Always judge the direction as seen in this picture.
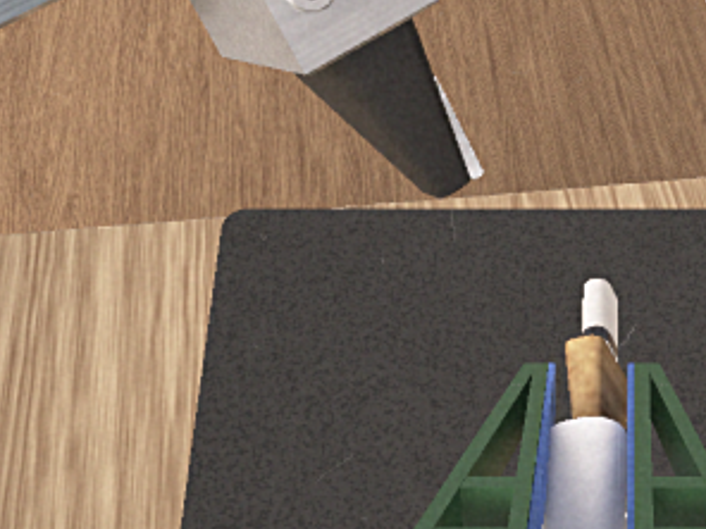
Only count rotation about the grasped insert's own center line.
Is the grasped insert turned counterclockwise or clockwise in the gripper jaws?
Counterclockwise
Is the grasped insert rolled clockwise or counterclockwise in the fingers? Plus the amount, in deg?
Counterclockwise, 19°
